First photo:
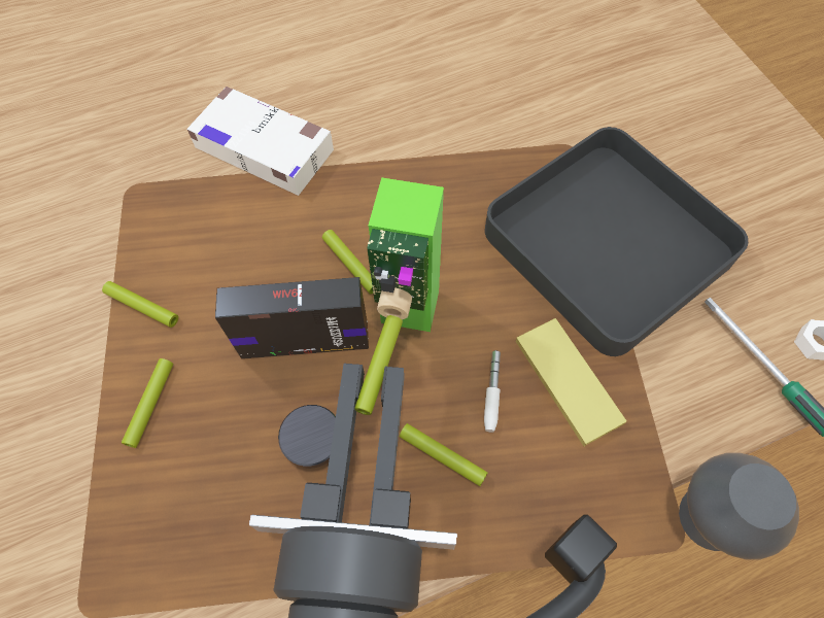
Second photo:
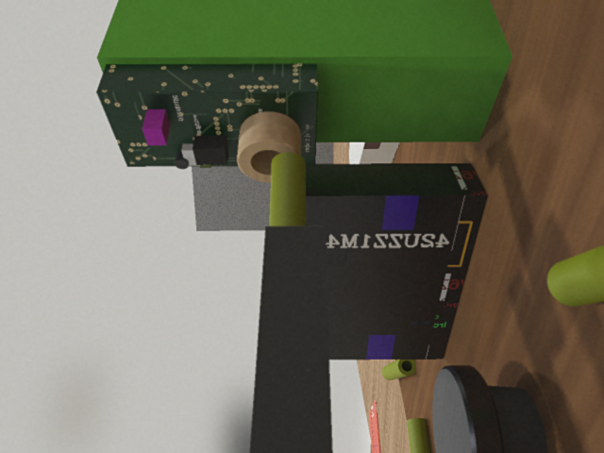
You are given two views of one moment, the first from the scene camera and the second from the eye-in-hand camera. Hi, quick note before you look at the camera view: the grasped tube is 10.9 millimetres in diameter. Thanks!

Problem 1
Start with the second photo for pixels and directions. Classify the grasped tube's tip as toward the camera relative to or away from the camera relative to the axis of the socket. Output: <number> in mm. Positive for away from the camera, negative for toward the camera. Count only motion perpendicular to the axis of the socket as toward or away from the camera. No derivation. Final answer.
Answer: -1.9
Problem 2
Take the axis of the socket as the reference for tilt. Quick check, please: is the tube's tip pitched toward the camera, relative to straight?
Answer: Yes
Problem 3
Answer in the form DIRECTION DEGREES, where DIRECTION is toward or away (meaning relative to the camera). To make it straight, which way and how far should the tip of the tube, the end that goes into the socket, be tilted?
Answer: away 5.0
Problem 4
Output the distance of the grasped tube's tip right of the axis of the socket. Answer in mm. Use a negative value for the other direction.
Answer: +6.2
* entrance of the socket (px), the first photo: x=392, y=312
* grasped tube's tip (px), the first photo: x=394, y=319
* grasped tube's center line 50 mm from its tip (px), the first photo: x=370, y=389
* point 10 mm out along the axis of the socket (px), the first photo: x=389, y=326
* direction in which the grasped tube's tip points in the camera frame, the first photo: [0.29, -0.86, 0.43]
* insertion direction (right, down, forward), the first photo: [0.20, -0.88, 0.44]
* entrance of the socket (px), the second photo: x=269, y=162
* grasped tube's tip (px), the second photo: x=288, y=163
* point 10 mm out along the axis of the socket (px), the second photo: x=268, y=186
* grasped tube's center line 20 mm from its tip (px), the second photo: x=287, y=216
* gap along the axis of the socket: 1.5 mm
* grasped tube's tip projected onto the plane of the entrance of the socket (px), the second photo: x=288, y=159
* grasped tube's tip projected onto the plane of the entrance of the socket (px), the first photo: x=395, y=317
